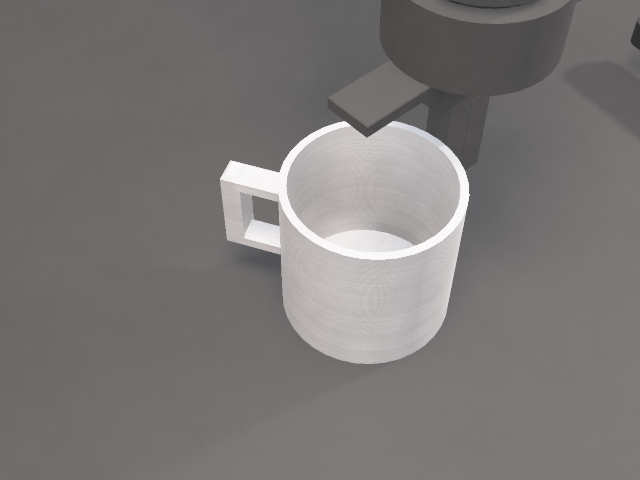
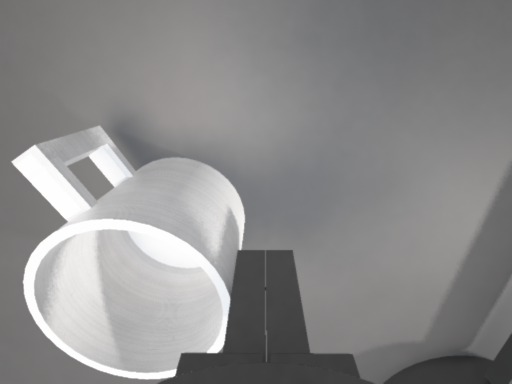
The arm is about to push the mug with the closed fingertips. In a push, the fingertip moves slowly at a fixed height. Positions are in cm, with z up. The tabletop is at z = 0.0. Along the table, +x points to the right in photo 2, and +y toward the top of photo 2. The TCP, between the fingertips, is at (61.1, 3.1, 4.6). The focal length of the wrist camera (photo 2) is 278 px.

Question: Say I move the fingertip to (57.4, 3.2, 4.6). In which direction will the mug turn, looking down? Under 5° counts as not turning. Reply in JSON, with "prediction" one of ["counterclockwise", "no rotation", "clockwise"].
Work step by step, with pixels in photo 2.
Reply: The push goes from (265, 258) to (186, 254).
In photo 2, it goes mostly left.
The center of mass is at (159, 237). Projected to the push's height, it's at (149, 253).
The push's line passes through the center of mass.
Pushing left, through the center of mass, slides it with almost no turn.
Answer: {"prediction": "no rotation"}
